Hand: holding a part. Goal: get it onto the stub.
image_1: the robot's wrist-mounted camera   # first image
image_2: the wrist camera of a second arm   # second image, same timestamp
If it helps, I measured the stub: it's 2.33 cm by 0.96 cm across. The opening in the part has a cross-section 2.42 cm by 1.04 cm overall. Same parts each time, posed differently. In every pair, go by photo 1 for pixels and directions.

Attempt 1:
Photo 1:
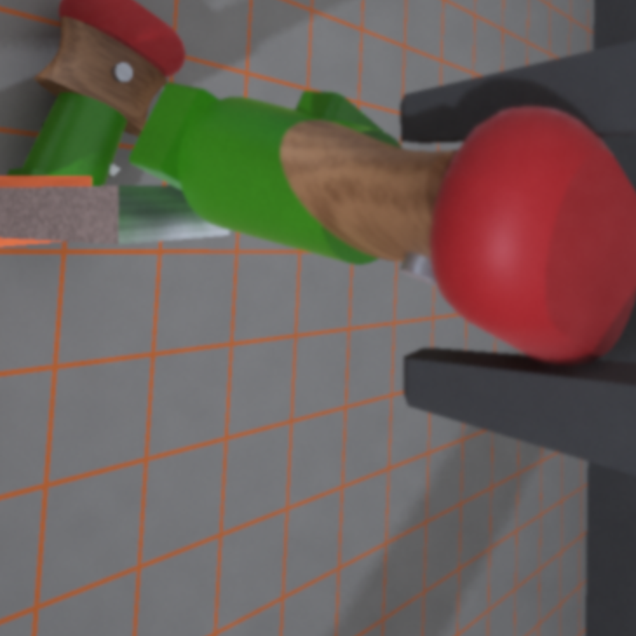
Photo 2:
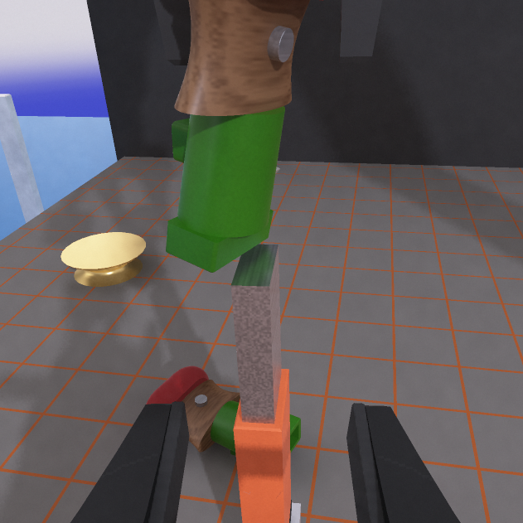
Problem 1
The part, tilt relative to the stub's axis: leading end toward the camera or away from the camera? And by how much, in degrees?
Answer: Toward, 0.5 deg
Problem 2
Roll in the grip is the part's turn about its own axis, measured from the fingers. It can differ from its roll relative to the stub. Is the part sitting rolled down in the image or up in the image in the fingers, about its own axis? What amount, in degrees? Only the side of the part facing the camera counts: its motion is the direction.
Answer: Up, 22.7 deg
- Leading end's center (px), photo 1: (206, 155)
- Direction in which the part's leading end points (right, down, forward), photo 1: [-0.83, -0.18, 0.53]

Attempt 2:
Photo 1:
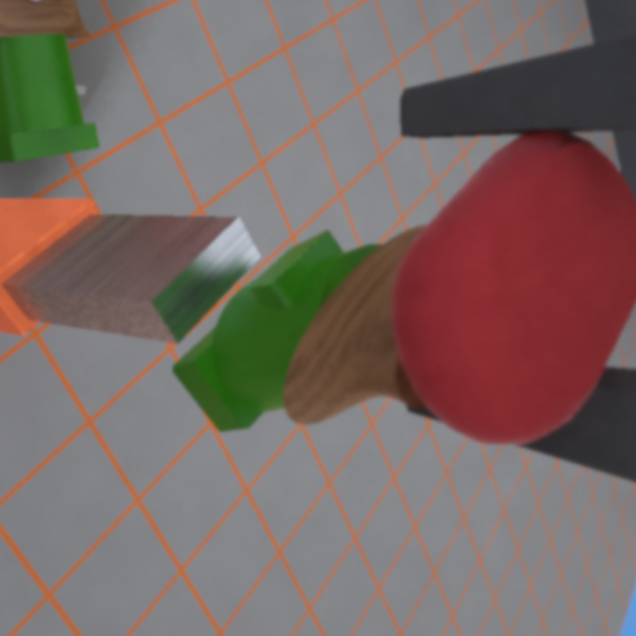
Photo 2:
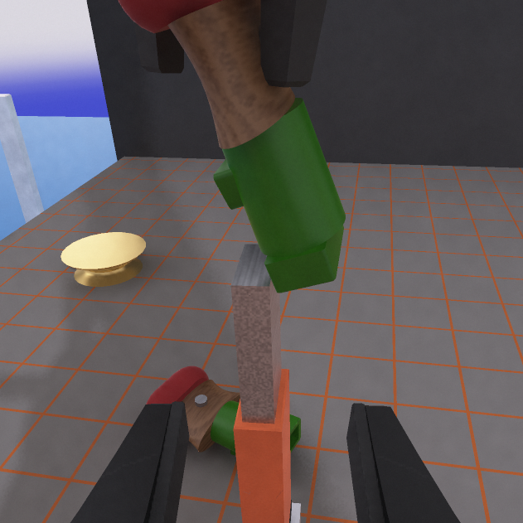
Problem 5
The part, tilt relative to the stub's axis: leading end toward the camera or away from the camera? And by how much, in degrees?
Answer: Away, 14.4 deg
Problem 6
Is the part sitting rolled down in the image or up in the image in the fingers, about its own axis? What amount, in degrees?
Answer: Down, 30.9 deg
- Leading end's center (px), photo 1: (250, 347)
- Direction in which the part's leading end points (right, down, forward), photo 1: [-0.69, 0.30, 0.66]
